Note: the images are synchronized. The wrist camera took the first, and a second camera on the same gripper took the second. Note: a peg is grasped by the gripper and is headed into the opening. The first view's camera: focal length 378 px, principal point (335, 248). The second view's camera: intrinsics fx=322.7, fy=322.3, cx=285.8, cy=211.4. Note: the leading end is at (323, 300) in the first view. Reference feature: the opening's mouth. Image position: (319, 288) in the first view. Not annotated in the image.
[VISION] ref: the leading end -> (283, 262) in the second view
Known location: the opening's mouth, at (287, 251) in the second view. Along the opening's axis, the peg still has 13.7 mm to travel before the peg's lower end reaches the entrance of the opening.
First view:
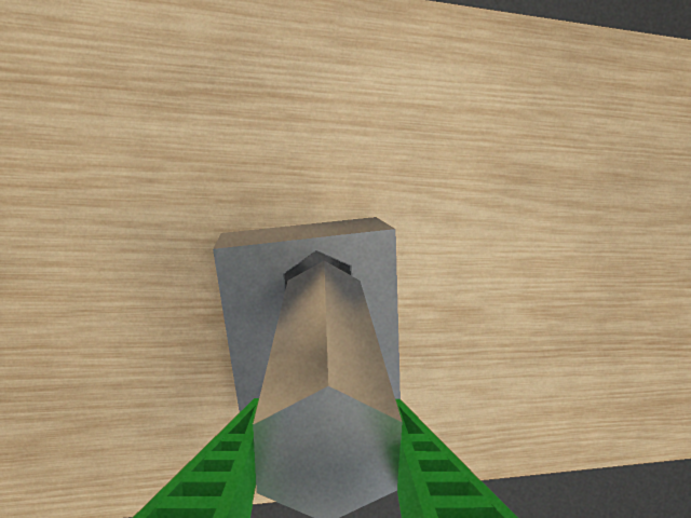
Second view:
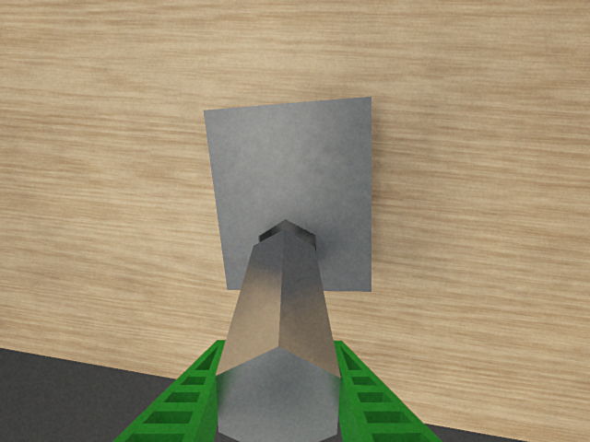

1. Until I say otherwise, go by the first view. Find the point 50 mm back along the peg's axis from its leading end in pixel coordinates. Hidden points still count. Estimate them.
(325, 371)

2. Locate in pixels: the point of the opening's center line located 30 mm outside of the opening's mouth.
(330, 317)

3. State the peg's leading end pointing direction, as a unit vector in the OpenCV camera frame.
[-0.04, -0.26, 0.96]

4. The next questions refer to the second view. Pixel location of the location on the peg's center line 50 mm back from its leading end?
(281, 327)

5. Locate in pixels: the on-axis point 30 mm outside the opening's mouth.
(277, 278)

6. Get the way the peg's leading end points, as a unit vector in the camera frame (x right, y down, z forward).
[0.01, -0.27, 0.96]

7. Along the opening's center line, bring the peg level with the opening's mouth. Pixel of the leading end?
(287, 251)

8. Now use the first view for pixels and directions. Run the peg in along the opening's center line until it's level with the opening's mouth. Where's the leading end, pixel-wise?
(319, 288)

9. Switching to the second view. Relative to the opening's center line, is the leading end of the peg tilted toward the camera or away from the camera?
away

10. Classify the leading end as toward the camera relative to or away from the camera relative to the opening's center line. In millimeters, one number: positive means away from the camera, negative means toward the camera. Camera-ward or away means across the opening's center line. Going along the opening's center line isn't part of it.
0.0

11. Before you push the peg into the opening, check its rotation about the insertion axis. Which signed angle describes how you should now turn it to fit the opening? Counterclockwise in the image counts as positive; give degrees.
+4.8°

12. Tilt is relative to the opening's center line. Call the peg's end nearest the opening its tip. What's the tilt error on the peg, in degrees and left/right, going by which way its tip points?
7.4° left

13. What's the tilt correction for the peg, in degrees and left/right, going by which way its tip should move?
7.4° right
